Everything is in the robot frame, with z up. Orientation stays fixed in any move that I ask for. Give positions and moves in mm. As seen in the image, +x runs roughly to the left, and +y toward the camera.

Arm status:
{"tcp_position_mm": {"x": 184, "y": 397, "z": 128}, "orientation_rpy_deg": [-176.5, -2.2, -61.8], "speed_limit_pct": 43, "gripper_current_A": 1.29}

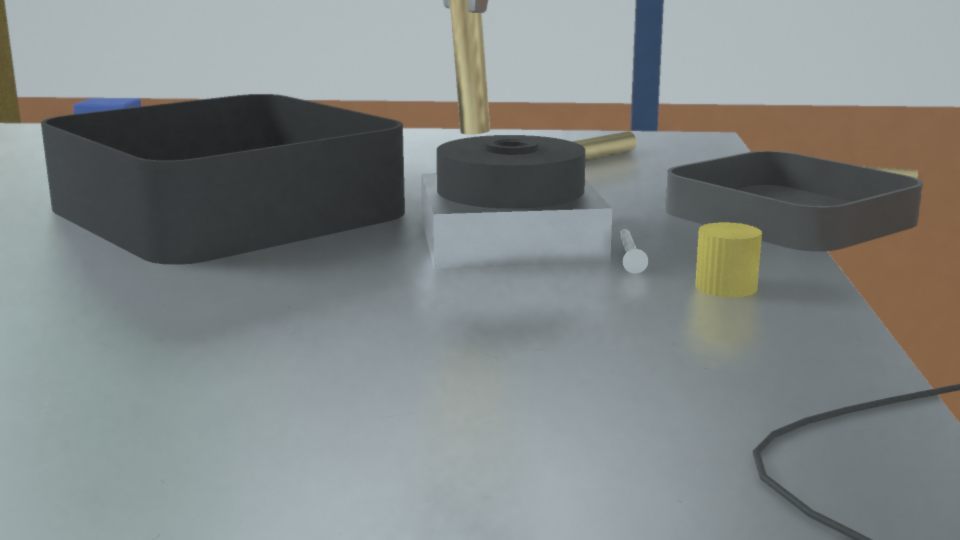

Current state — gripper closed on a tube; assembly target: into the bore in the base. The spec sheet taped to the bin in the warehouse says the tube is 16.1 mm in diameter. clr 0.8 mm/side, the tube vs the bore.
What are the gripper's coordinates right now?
{"x": 184, "y": 397, "z": 128}
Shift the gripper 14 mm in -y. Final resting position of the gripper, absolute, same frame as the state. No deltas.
{"x": 184, "y": 383, "z": 128}
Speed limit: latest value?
43%
